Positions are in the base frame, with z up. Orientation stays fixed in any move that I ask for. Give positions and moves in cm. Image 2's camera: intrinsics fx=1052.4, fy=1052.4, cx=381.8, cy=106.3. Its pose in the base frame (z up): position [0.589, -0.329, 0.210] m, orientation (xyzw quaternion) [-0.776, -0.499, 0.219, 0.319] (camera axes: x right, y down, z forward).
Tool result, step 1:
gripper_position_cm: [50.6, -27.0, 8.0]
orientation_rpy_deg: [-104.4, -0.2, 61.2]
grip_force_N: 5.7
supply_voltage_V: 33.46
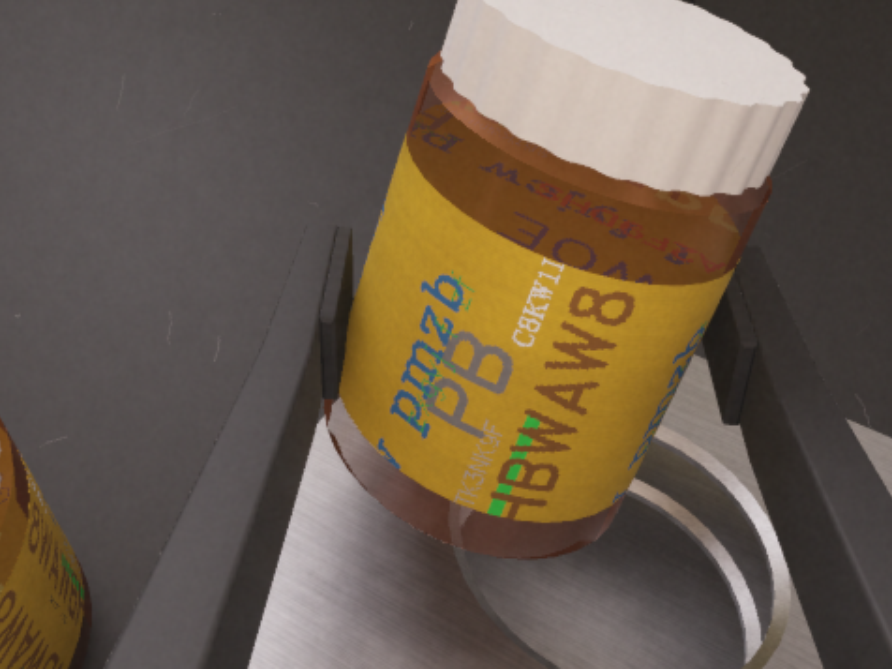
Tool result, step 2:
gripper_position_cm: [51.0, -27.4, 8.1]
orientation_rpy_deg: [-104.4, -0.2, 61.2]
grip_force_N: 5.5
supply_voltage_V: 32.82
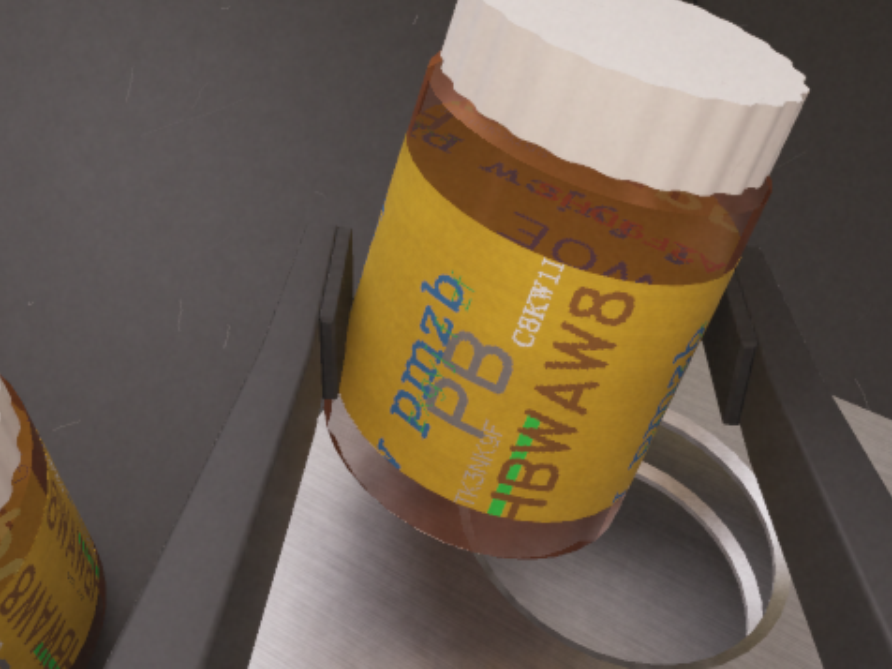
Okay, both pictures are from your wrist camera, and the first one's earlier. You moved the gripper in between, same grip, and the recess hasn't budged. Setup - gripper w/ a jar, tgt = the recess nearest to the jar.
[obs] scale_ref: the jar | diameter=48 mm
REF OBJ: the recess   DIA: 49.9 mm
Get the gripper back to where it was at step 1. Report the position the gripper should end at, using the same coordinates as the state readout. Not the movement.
[50.6, -27.0, 8.0]
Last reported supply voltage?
32.82 V
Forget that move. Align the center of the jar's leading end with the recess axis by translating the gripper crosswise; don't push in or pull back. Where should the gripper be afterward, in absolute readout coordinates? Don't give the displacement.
[52.2, -25.0, 7.8]
